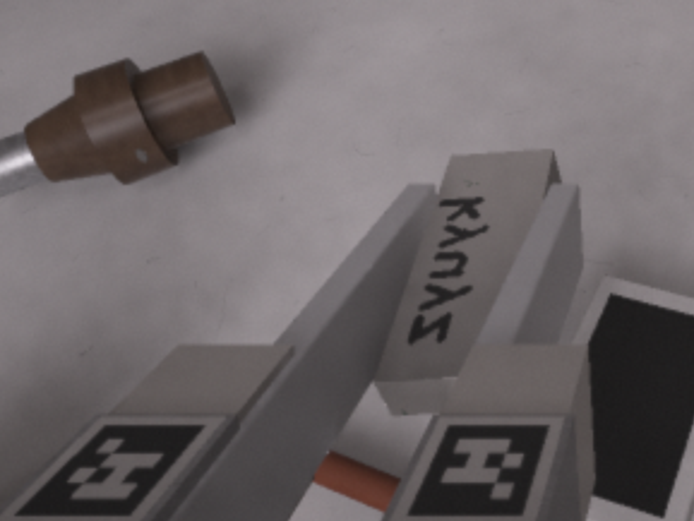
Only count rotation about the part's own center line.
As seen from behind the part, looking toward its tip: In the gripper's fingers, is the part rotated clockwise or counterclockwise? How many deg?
2 degrees counterclockwise
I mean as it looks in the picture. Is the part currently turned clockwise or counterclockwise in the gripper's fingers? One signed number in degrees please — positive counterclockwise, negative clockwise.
+2
